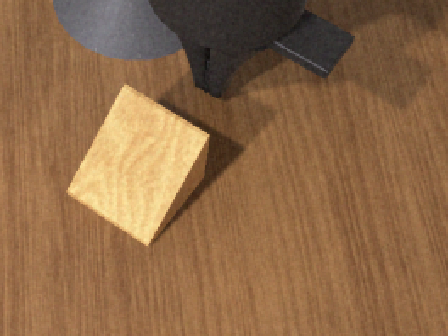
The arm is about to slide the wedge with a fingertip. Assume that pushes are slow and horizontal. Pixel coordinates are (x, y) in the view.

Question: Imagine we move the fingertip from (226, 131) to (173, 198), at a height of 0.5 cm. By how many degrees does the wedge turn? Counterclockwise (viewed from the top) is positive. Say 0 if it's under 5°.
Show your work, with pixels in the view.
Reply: In the view, it goes mostly down.
The center of mass is at (144, 161). Projected to the push's height, it's at (144, 170).
The push's line passes right of the center of mass.
Pushing down, right of the center of mass, turns it clockwise.
Answer: -46
